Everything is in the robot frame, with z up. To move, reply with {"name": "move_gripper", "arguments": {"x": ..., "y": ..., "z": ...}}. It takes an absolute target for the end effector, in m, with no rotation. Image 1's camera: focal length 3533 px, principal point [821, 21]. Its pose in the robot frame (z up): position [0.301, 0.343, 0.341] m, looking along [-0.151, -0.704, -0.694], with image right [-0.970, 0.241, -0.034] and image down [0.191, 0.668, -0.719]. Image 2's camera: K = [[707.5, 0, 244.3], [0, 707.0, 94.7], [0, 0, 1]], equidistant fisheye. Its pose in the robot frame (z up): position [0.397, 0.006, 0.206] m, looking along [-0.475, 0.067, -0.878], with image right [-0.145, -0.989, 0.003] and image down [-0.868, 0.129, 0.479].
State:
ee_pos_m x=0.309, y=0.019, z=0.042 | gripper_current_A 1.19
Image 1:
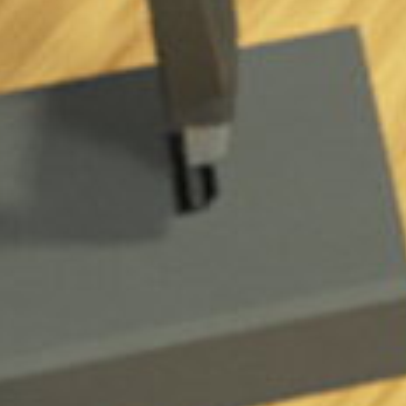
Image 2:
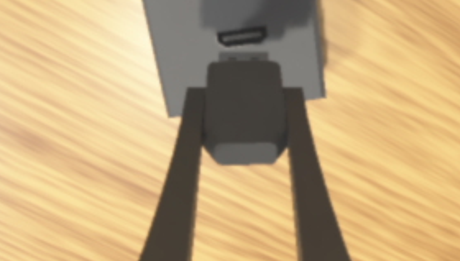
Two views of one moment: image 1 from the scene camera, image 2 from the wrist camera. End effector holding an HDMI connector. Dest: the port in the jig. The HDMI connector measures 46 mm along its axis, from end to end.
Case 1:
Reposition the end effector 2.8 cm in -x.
{"name": "move_gripper", "arguments": {"x": 0.281, "y": 0.019, "z": 0.042}}
